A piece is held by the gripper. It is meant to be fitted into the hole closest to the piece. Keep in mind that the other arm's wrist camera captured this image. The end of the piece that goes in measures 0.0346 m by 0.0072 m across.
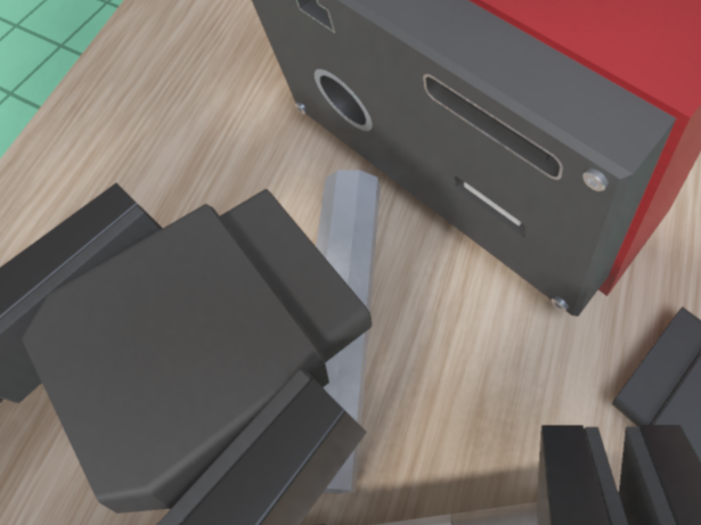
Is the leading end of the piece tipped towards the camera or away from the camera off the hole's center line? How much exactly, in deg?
away, 5°
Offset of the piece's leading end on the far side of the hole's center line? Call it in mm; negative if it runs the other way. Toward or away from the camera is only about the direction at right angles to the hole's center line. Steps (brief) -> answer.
Leading end at (316, 253), hole at (489, 125)
Gap along the axis ≈ 42.4 mm
Pushed straight in, it lands at (461, 107)
Its miss has a component of 6.8 px away from the camera
Scale that way ≈ 2.04 px/mm
Offset = 6.8 / 2.04 = 3.3 mm
Answer: 3.3
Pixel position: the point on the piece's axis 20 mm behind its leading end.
(218, 319)
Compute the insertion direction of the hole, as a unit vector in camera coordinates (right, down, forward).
[0.65, -0.65, 0.39]
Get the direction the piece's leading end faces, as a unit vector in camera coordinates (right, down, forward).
[0.75, -0.47, 0.46]
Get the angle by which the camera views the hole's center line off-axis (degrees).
64°
